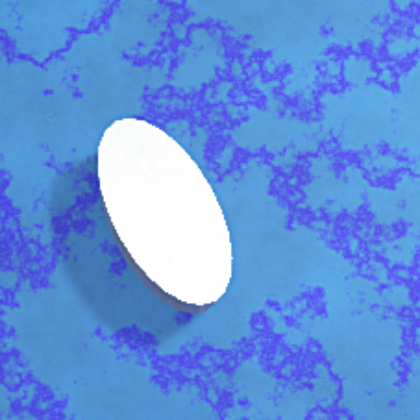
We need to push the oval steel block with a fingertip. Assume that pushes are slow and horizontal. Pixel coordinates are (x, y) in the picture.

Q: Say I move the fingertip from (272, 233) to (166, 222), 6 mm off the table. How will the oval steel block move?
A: It slides along with almost no turn.
